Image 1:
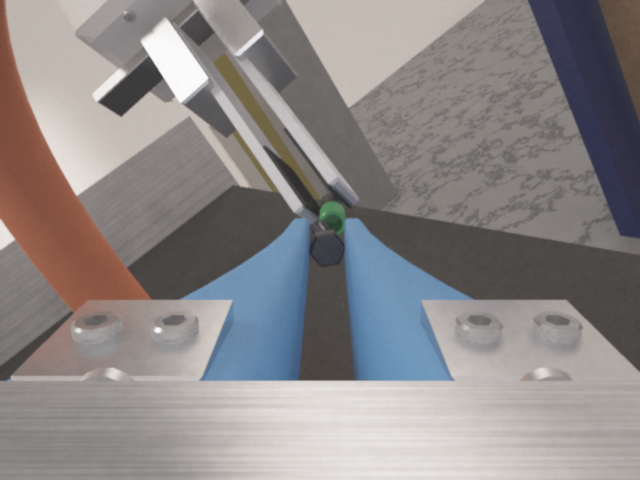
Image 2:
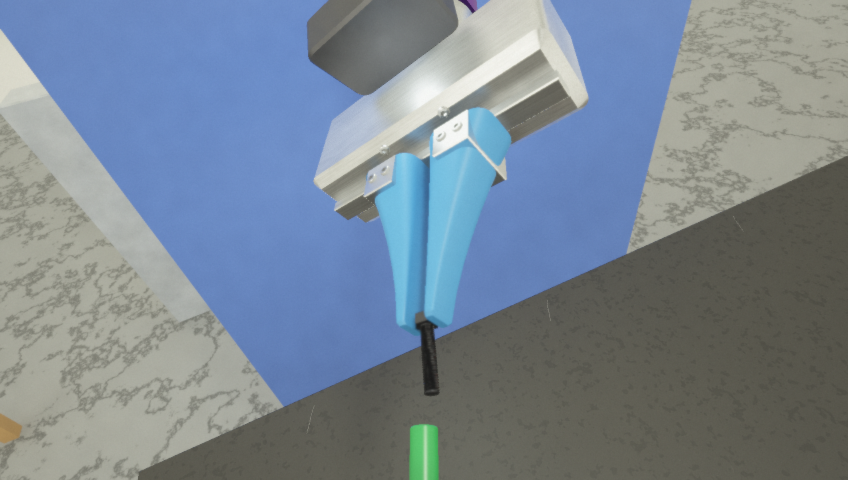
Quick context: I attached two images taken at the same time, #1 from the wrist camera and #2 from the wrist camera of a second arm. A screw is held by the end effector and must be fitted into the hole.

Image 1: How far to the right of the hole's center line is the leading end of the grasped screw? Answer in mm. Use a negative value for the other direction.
-4
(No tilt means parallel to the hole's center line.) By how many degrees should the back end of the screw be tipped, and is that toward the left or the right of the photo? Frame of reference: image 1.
5°, toward the left.
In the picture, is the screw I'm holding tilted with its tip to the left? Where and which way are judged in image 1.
Yes
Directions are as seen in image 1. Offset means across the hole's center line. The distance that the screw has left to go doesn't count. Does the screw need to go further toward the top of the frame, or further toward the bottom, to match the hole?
Further toward the bottom
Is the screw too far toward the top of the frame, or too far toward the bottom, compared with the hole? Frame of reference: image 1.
Too far toward the top
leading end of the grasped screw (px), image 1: (320, 227)
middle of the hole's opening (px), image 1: (332, 223)
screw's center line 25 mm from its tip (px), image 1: (327, 248)
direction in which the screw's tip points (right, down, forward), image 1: [-0.08, -0.22, 0.97]
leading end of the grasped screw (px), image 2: (431, 393)
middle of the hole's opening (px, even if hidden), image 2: (423, 427)
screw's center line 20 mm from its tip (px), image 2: (427, 333)
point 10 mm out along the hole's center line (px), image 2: (423, 393)
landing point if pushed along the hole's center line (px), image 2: (432, 425)
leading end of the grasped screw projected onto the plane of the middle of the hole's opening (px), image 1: (320, 221)
